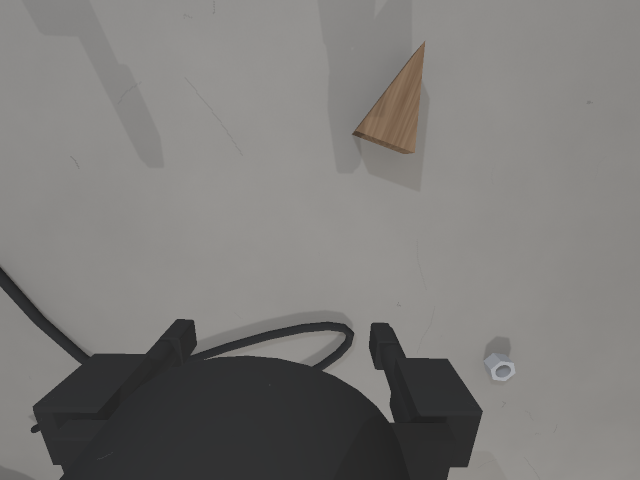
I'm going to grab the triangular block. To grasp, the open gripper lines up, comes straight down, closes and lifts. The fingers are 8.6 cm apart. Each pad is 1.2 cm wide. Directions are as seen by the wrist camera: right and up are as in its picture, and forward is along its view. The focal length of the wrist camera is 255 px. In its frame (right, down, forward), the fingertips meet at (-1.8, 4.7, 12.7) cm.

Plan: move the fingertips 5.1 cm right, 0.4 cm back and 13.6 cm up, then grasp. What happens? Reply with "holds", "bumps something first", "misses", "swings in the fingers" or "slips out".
holds
